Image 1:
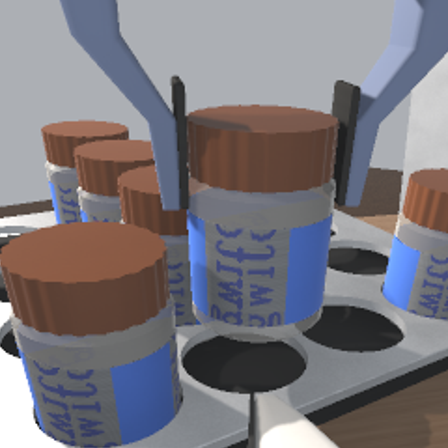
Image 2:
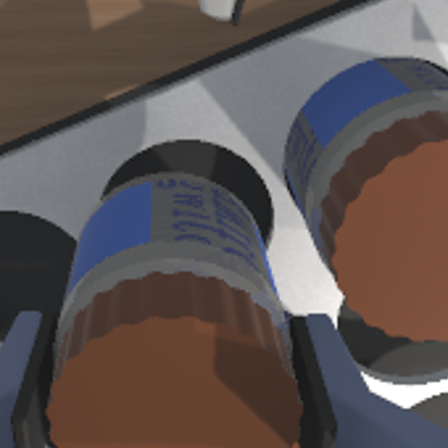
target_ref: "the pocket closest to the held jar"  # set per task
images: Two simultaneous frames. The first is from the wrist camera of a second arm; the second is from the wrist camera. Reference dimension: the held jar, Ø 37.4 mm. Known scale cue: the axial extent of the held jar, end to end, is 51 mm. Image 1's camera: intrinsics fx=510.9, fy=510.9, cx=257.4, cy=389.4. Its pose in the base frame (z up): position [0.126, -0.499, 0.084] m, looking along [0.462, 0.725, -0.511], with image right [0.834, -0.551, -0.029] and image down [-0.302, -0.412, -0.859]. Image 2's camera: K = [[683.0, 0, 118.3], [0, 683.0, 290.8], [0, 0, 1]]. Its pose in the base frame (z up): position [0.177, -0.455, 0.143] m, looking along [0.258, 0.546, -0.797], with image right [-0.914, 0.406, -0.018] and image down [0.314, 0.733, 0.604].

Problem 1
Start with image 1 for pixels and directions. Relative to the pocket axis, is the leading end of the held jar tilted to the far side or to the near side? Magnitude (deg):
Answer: 0 degrees
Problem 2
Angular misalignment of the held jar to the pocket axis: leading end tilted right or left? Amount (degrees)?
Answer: Right, 1 degree
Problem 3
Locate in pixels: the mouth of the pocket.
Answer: (244, 355)
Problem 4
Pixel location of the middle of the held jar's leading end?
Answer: (257, 312)
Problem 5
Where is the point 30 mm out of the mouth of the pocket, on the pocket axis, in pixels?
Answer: (247, 263)
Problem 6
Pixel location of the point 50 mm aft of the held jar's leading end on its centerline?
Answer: (262, 122)
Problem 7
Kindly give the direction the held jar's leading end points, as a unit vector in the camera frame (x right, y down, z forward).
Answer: [-0.02, 0.80, 0.61]
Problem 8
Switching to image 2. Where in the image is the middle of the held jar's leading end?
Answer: (168, 256)
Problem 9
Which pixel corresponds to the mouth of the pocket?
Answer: (184, 225)
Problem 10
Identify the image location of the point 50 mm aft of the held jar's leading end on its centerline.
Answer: (173, 418)
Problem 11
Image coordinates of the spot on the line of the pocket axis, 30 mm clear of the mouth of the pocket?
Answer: (186, 294)
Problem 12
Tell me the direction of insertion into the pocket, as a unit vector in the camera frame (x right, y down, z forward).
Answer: [0.07, -0.50, 0.86]
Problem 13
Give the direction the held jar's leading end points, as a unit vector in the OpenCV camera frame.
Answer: [0.05, -0.50, 0.86]
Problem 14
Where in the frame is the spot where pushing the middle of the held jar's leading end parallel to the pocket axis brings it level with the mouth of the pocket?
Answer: (169, 225)
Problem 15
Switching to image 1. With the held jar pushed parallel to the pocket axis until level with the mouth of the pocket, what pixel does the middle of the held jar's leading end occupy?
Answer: (255, 354)
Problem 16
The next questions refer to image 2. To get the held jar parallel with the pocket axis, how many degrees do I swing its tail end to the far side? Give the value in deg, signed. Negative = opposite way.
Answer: 0
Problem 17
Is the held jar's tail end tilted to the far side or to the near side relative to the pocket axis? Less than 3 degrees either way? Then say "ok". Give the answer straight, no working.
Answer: ok
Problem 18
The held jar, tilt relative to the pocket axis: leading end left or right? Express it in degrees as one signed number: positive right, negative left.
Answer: -1
